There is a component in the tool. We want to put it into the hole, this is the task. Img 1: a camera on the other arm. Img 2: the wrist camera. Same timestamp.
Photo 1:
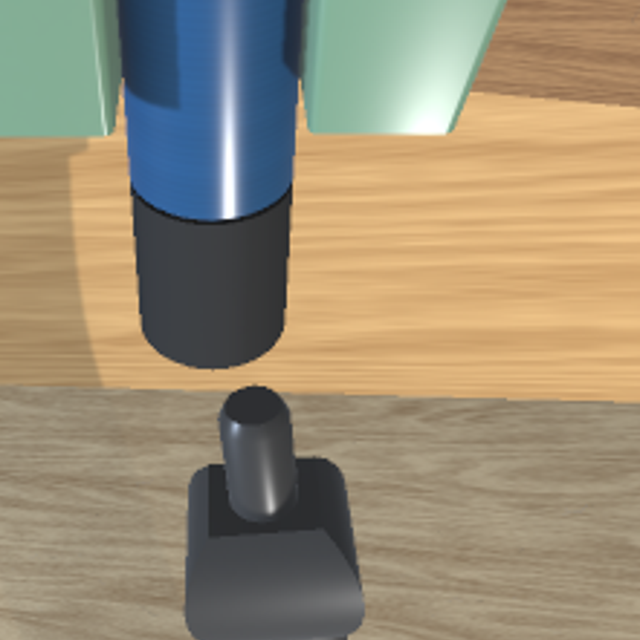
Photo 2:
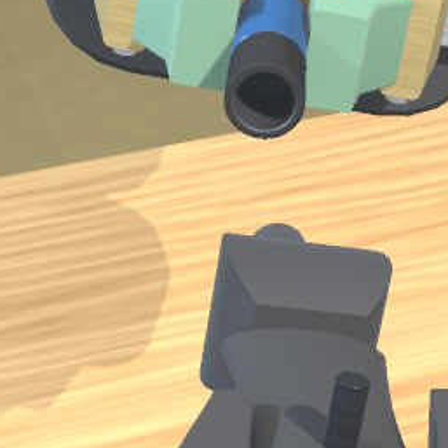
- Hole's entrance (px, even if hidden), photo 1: [212, 319]
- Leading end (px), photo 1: [252, 405]
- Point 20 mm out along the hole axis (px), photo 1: [213, 458]
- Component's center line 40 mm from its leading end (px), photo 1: [279, 621]
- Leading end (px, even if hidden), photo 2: [275, 246]
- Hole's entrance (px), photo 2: [264, 102]
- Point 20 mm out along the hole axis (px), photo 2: [259, 152]
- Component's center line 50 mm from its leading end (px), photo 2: [318, 408]
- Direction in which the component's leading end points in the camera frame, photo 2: [-0.16, -0.31, 0.94]
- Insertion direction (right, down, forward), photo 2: [-0.03, -0.40, 0.91]
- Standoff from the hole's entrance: 25.6 mm
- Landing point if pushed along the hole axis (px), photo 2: [280, 174]
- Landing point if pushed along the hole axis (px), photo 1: [257, 235]

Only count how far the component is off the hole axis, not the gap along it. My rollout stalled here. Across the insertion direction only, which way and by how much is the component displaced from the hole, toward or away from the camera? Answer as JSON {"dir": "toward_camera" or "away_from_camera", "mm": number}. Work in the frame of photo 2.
{"dir": "away_from_camera", "mm": 12.3}

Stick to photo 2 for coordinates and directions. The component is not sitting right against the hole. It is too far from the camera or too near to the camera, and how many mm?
Too far from the camera, by 12.3 mm.

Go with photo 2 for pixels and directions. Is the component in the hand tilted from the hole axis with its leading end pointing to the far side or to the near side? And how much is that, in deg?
Far side, 6 deg

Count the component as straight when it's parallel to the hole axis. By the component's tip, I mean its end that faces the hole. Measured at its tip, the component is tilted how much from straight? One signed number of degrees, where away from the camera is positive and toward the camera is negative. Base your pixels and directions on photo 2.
+6°

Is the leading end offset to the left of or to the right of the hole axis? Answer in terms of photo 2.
Right

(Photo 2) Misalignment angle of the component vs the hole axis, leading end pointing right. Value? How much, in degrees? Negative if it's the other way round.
-7

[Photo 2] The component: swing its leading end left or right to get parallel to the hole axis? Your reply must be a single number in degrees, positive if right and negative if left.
7
